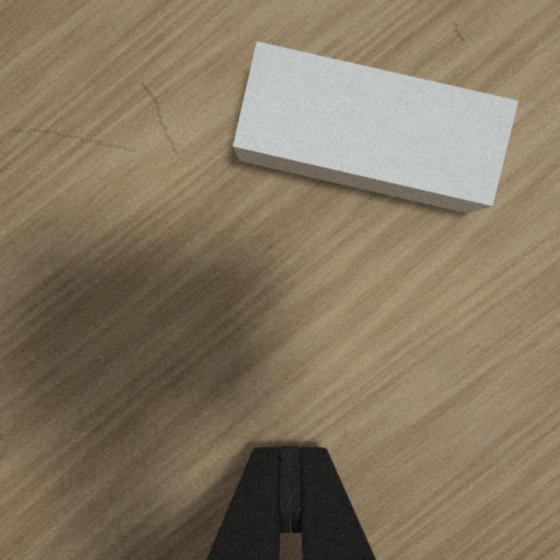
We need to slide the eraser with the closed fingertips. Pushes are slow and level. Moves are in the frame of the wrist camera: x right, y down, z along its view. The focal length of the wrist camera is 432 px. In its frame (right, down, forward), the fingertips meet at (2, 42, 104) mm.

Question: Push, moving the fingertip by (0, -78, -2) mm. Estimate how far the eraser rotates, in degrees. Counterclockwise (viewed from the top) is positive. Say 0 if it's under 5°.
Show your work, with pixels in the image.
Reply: The push goes from (289, 455) to (289, 130).
In the image, it goes mostly up.
The center of mass is at (369, 132).
The push's line passes left of the center of mass.
Pushing up, left of the center of mass, turns it clockwise.
Answer: -23
